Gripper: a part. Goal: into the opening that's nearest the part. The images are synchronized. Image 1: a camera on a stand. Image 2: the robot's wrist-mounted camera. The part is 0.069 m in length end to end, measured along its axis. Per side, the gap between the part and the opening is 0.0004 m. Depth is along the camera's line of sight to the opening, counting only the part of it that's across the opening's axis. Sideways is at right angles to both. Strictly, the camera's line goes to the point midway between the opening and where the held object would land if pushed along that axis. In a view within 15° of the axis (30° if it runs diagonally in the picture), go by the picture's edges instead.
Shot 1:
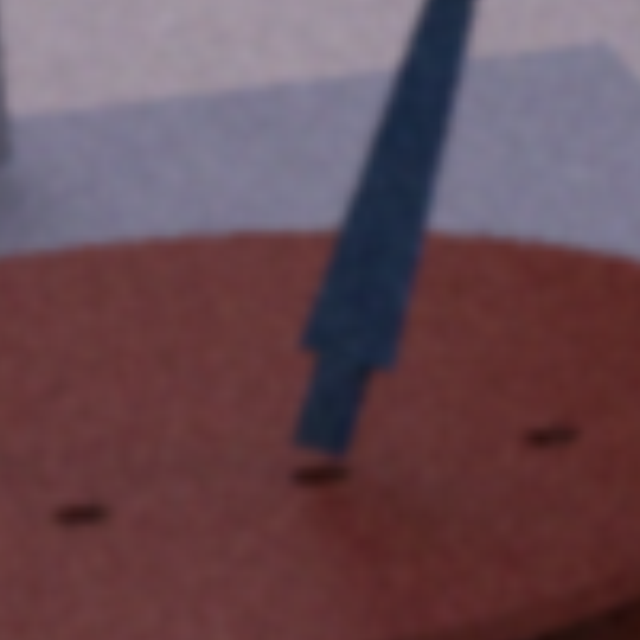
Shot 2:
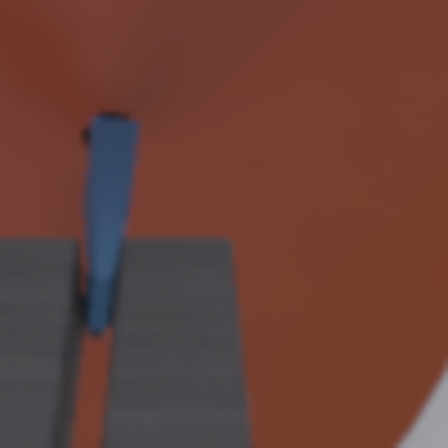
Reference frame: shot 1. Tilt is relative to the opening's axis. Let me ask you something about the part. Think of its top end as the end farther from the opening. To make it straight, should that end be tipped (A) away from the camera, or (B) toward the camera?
B
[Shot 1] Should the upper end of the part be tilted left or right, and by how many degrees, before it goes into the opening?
Left, 21 degrees
